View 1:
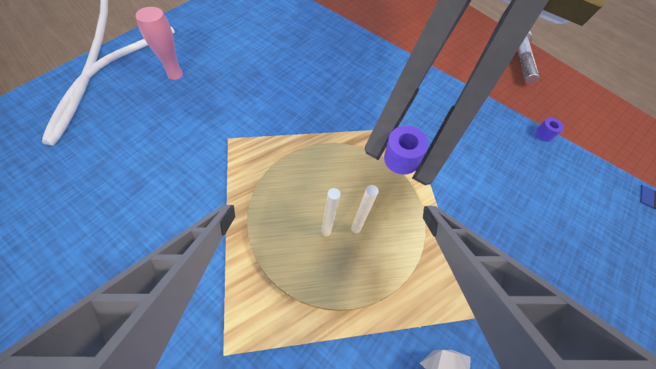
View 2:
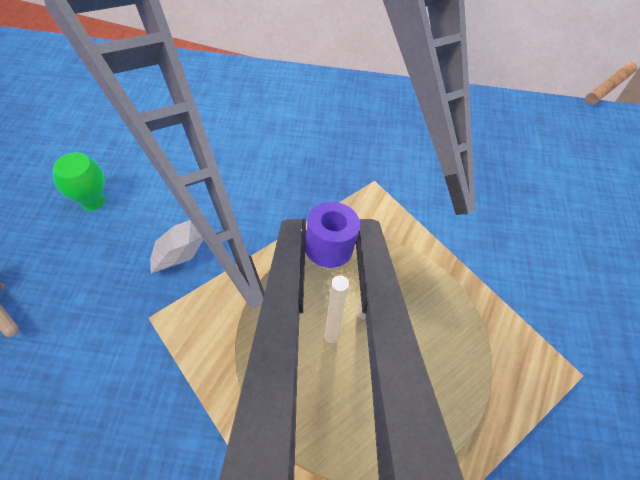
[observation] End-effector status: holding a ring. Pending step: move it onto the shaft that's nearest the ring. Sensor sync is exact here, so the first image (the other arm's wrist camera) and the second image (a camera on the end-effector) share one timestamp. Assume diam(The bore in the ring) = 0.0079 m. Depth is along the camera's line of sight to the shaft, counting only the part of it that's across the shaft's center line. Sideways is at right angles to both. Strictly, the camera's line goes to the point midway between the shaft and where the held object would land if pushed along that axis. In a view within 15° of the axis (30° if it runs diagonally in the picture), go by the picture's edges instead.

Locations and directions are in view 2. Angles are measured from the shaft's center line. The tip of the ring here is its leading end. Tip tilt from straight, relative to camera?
5.1° toward the camera.
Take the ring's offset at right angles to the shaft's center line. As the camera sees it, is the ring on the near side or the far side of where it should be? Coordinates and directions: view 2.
the near side
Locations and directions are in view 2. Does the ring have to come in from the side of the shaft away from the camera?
No
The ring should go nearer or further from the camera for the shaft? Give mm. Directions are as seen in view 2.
Further, 4 mm.
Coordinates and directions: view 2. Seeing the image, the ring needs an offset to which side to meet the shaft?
The right
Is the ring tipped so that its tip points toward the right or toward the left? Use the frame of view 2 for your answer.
Its tip points toward the left.
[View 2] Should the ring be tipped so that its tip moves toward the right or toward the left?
Its tip should move toward the right.
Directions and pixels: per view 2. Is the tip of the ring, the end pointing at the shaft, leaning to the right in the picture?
No
